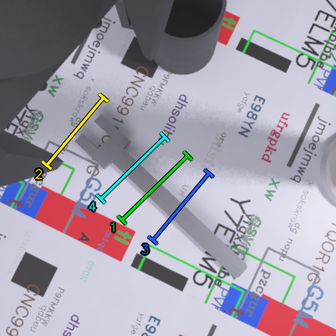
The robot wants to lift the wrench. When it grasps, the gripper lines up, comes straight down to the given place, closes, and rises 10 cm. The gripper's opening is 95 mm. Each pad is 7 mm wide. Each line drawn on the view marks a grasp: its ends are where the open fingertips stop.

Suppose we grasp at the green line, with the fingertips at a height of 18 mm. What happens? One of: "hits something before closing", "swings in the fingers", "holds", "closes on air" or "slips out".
closes on air
